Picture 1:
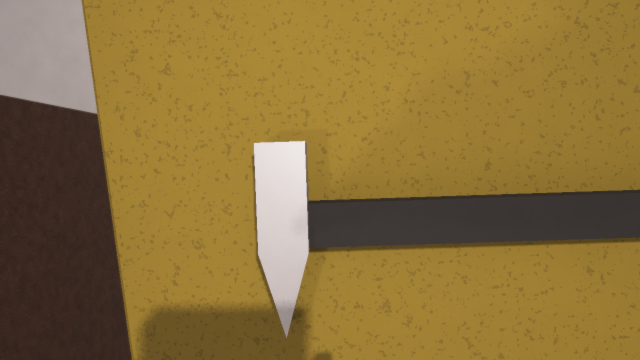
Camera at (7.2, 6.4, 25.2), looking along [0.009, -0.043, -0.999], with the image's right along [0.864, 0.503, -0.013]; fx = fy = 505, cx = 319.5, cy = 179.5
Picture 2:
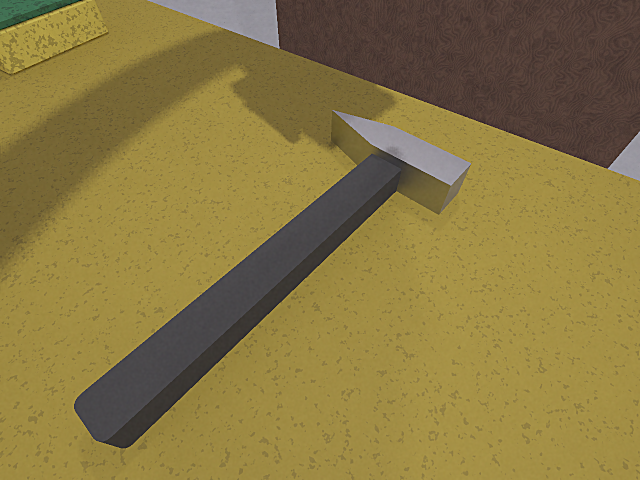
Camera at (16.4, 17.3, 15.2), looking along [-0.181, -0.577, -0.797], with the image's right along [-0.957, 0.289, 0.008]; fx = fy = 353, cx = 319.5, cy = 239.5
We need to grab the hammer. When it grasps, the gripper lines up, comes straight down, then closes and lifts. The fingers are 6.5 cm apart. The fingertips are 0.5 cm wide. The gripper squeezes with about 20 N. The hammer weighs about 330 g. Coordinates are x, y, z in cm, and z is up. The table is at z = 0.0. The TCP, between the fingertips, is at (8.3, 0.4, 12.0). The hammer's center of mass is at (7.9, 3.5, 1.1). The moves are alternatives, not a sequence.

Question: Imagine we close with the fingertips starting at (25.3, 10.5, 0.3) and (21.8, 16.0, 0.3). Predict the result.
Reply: A finger catches its edge, and pushes it aside.

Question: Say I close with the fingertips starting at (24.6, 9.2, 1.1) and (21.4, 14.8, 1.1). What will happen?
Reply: It swings in the fingers, since they grip too far from its center of mass.

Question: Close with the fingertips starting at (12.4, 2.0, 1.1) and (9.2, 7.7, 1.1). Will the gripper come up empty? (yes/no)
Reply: no

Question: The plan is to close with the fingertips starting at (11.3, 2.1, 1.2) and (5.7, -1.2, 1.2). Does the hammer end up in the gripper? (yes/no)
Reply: yes
